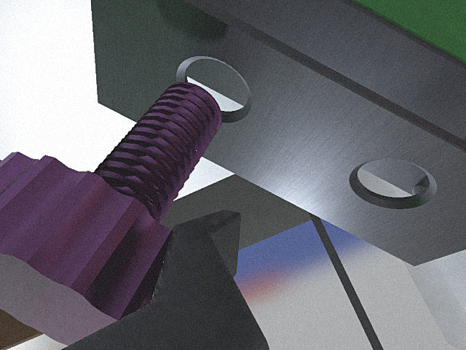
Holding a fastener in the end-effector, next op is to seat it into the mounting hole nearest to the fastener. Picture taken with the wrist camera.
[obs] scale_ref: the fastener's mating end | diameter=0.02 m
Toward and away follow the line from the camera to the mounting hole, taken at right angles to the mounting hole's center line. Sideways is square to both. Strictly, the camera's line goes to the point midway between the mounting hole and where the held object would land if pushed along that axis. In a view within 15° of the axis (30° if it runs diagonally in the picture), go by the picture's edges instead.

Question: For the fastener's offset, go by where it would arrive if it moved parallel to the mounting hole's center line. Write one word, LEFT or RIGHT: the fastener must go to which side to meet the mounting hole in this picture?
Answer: RIGHT

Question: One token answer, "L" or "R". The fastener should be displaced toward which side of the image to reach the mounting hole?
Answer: R

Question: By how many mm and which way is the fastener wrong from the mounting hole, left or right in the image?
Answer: 2.4 mm left

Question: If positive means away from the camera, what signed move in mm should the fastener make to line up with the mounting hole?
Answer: -3.0 mm

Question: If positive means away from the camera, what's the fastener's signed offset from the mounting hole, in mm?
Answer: +3.0 mm

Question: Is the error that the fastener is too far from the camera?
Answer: Yes

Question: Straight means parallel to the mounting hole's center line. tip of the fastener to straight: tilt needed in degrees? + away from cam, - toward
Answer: -8°

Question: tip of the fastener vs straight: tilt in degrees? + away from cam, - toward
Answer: +8°

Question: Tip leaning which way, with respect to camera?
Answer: Away from the camera.
